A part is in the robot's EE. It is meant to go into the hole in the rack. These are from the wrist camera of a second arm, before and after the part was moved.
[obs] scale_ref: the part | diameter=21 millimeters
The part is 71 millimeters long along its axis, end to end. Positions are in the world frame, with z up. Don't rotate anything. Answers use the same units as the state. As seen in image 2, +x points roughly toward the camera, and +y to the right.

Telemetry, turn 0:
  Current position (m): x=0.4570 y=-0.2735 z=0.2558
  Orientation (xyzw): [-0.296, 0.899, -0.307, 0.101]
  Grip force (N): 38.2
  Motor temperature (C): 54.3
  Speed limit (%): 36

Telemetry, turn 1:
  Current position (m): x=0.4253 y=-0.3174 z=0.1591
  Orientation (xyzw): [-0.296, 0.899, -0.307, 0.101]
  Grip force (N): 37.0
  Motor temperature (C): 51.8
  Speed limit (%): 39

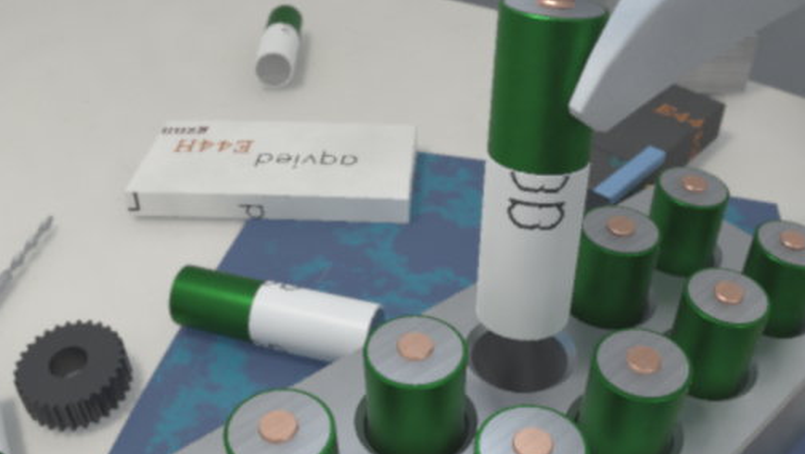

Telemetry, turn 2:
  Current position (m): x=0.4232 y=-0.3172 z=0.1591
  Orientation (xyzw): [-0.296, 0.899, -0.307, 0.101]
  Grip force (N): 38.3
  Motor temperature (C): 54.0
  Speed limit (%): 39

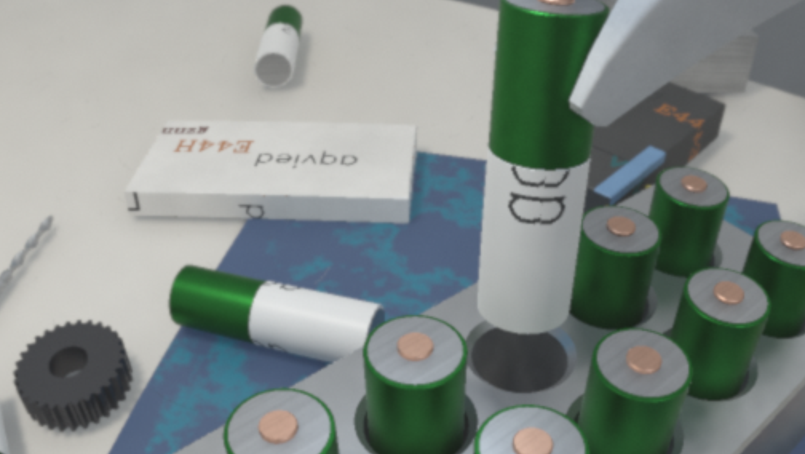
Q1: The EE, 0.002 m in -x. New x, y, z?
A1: x=0.4212 y=-0.3172 z=0.1591
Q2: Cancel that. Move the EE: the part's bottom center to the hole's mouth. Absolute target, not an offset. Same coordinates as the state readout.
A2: x=0.4241 y=-0.3166 z=0.1458
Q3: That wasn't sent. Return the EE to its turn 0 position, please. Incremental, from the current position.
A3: x=0.0338 y=0.0437 z=0.0967
